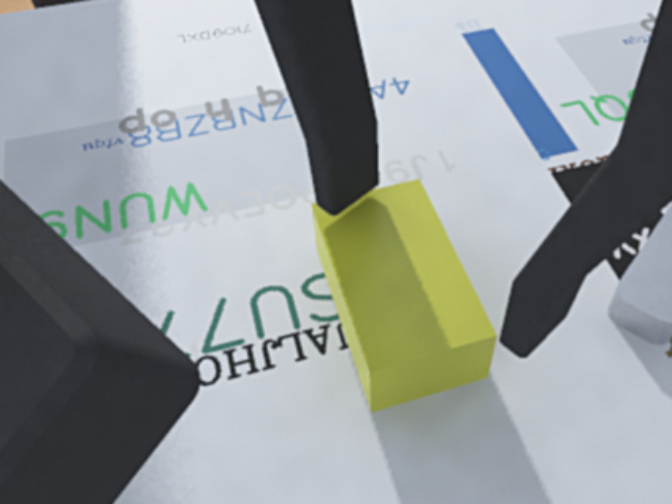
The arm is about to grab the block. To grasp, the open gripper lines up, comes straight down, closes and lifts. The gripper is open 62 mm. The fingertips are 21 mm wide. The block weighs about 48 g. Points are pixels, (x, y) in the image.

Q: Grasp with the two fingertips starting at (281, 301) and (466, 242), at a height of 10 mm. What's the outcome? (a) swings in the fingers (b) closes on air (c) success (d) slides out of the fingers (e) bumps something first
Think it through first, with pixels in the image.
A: Way in: clear.
The fingers overlap it by 13 mm from their tips.
Width at the pads: 36 mm
Once gripped, the pads press on it head-on.
Weight: about 48 g
Center of mass: (397, 288), 9 mm horizontally from the middle of where it's gripped
The pads can hold that.
Answer: c
